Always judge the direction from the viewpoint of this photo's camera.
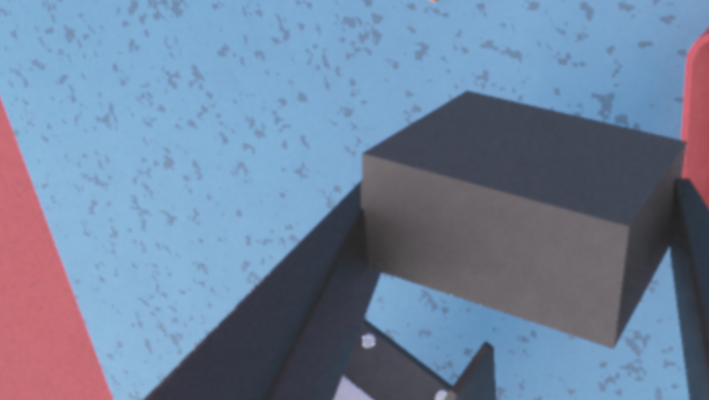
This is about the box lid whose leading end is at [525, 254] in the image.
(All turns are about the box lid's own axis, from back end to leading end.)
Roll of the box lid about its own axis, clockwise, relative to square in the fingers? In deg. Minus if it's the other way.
20
